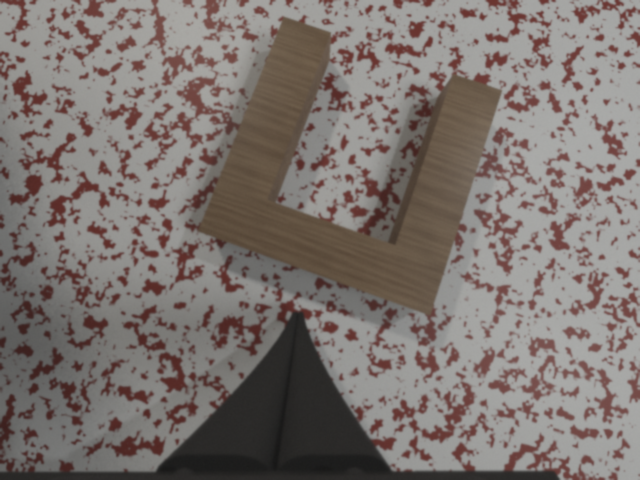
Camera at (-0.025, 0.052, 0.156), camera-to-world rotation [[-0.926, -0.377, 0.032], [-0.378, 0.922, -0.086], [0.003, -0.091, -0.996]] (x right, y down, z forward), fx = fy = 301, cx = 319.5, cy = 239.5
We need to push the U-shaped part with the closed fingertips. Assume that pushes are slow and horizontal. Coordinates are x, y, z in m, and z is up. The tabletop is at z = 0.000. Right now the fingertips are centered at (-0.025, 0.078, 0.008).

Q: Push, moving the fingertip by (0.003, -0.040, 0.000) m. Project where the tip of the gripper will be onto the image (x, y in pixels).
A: (323, 240)

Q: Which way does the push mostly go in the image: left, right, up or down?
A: up

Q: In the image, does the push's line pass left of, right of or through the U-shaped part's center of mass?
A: Through it

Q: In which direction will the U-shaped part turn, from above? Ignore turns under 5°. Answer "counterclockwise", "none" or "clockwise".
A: none
